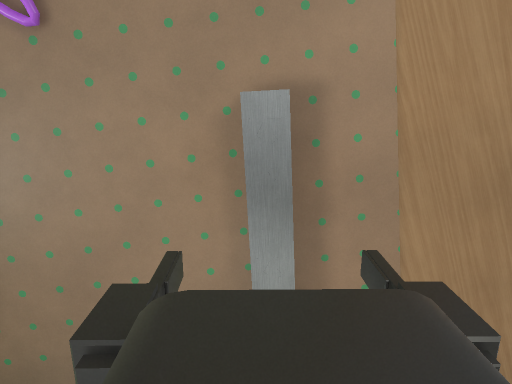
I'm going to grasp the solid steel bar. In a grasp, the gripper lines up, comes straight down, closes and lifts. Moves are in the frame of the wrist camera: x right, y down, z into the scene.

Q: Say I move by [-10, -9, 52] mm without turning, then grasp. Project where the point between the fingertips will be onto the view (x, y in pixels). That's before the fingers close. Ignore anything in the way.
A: [251, 230]

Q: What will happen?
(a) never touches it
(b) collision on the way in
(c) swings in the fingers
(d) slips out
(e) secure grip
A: e

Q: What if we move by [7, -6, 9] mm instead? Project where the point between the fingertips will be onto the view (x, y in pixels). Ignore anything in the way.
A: [287, 247]

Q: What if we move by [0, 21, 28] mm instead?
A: [269, 292]
